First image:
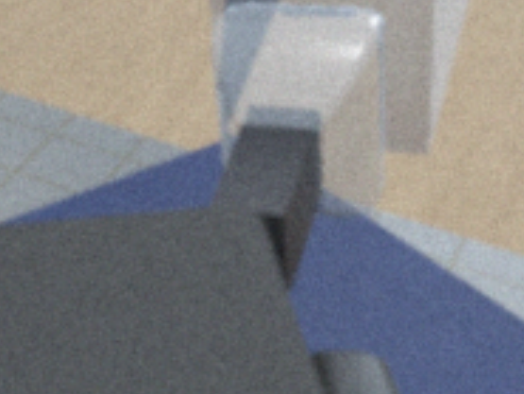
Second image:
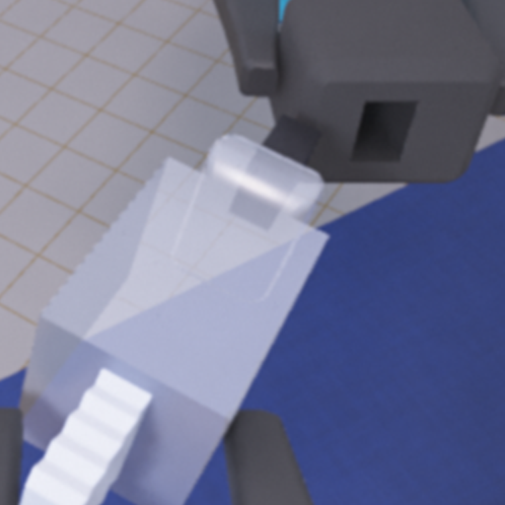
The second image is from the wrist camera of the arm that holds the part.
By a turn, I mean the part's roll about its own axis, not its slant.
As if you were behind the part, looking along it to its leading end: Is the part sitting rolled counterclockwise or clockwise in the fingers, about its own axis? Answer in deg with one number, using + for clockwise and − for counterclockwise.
11
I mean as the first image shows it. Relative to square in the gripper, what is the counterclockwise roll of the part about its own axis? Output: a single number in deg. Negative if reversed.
11
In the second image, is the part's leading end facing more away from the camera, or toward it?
away
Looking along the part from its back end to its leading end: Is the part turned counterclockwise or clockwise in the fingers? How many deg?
clockwise, 11°
